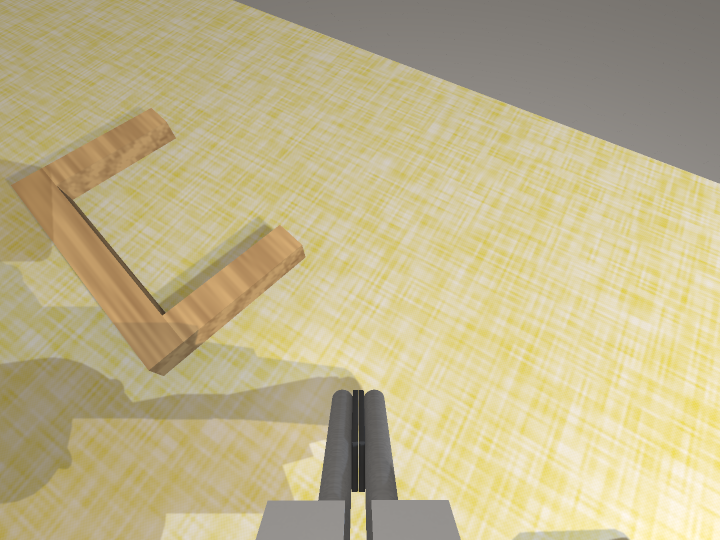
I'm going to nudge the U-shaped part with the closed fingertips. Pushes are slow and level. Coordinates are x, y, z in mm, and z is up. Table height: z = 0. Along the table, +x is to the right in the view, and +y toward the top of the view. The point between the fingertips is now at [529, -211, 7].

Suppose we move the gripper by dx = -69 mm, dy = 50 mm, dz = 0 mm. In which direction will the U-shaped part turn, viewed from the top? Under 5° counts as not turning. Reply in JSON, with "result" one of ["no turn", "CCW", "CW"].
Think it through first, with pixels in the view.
The push goes from [358, 409] to [203, 287].
In the view, it goes mostly left.
The center of mass is at [134, 235].
The push's line passes through the center of mass.
Pushing left, through the center of mass, slides it with almost no turn.
Answer: {"result": "no turn"}
